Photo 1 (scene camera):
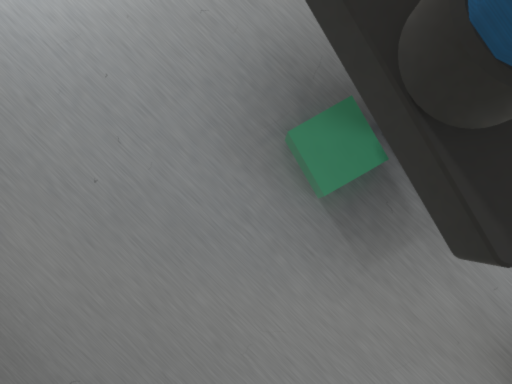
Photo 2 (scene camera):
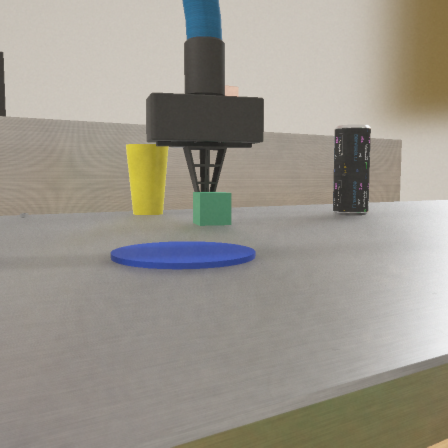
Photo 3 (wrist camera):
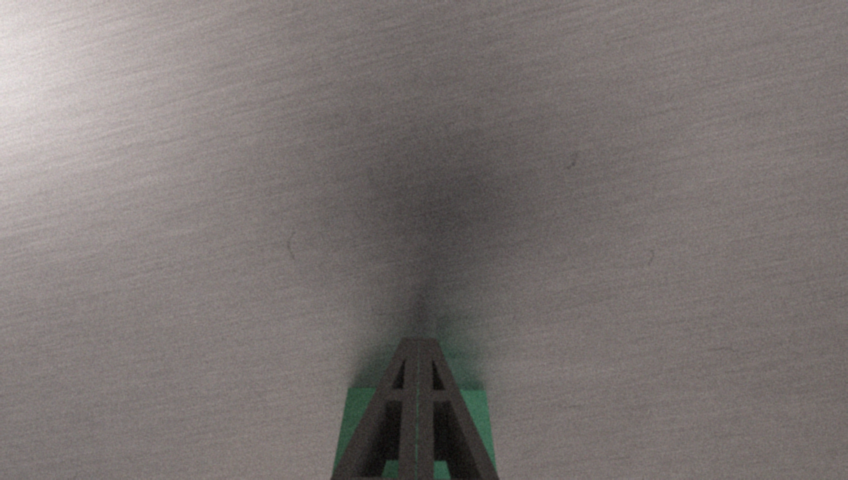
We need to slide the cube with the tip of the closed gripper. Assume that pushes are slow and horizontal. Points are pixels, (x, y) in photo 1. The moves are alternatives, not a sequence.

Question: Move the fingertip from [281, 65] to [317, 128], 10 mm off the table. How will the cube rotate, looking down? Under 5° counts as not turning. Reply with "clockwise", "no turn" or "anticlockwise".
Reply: no turn

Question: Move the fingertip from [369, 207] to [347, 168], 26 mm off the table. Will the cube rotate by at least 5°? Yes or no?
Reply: No

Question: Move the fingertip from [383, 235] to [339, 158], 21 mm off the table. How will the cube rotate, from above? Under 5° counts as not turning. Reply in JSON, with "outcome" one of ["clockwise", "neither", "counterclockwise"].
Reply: {"outcome": "neither"}

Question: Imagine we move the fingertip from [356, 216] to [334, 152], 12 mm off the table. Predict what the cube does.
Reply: It slides along with almost no turn.

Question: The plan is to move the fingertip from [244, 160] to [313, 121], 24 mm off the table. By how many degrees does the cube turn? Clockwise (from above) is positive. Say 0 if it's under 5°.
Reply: 35

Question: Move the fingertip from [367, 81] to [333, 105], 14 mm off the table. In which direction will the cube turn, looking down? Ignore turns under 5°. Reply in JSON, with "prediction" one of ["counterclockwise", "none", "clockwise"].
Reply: {"prediction": "counterclockwise"}

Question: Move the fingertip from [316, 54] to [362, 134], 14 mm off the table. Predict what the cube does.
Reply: It slides, and turns clockwise by about 40° (seen from above).

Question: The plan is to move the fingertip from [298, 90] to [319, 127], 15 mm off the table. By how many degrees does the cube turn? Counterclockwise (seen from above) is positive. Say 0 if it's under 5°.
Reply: 0

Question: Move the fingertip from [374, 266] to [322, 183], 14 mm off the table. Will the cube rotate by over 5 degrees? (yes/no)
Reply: yes

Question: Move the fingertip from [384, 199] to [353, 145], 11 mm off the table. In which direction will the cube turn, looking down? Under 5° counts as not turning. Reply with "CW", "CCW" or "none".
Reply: CCW

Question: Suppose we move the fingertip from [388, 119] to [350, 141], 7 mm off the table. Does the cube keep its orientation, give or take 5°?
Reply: Yes.

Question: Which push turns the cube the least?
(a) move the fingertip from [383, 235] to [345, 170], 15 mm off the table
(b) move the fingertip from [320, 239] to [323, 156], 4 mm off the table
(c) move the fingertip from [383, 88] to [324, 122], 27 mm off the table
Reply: (a)
